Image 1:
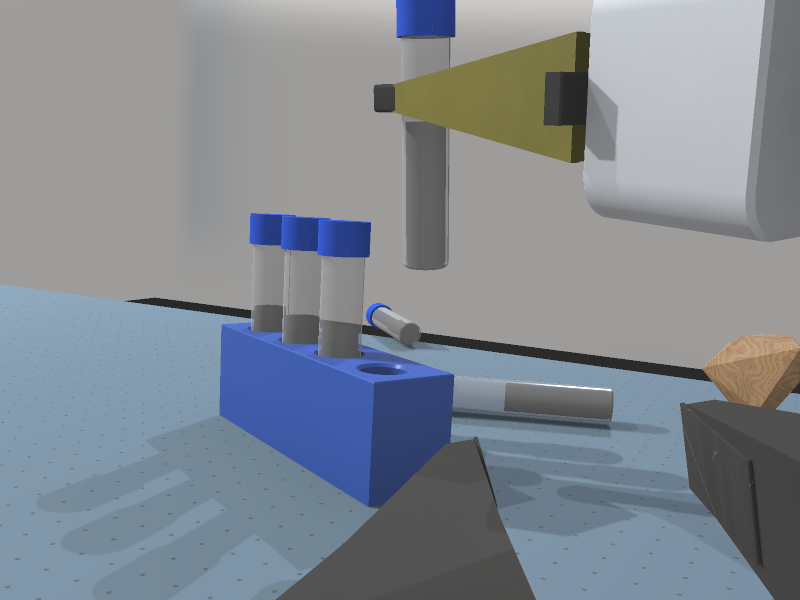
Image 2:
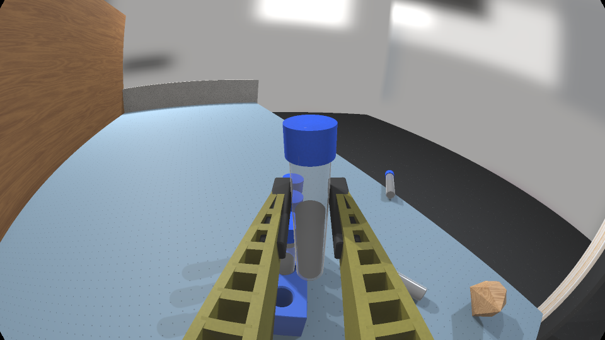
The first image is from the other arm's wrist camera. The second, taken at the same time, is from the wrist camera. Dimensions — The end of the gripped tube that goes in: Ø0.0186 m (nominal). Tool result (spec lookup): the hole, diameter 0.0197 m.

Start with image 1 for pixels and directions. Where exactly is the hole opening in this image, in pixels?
[383, 368]

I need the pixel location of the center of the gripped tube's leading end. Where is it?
[425, 265]

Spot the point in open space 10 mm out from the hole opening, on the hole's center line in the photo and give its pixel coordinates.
[384, 344]

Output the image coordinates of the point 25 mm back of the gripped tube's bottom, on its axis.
[425, 204]

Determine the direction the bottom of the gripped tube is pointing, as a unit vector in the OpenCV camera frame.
[0.01, 0.97, 0.25]

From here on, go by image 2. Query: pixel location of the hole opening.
[281, 296]

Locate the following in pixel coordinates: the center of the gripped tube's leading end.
[309, 270]

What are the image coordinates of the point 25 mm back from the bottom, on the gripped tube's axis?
[310, 248]

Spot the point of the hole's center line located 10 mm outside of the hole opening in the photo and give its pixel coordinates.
[282, 290]

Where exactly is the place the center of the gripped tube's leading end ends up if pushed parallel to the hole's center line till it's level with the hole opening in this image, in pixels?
[303, 298]

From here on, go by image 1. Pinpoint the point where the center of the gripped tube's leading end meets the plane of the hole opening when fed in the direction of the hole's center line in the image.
[420, 365]

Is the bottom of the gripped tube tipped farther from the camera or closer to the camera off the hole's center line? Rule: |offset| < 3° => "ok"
farther

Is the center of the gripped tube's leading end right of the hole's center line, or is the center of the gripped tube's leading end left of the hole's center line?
right

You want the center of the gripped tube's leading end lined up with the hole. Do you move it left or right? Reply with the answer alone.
left

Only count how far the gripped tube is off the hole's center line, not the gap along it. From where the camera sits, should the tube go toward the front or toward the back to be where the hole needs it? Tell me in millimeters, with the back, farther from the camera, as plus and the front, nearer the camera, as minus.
-10.4 mm

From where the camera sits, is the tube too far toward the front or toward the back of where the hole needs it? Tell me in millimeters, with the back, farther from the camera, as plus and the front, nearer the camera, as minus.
+10.4 mm

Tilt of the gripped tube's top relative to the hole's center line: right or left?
left

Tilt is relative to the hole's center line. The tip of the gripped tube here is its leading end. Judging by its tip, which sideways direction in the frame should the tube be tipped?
Left
